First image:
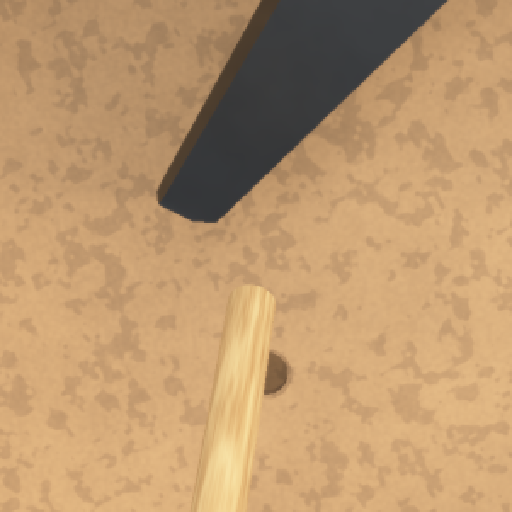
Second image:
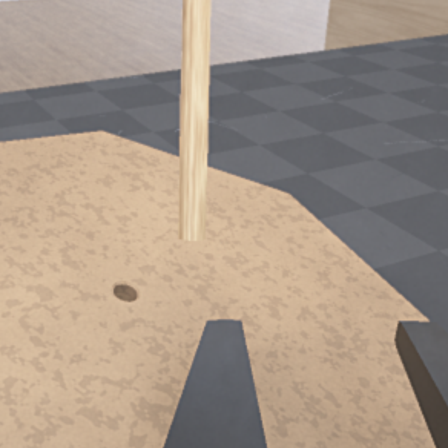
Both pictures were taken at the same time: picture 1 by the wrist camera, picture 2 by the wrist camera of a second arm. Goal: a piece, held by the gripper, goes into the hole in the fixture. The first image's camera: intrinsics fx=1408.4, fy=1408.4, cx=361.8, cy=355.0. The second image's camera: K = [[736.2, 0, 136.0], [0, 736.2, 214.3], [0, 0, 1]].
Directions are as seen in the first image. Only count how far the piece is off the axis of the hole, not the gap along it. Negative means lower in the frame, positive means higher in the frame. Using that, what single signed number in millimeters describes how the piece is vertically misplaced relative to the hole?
+13.9 mm

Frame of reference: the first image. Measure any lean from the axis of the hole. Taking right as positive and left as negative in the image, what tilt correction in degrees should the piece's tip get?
-3.1°

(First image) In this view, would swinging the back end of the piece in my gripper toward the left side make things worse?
Yes

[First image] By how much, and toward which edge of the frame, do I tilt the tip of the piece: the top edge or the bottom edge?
32.2° toward the bottom edge
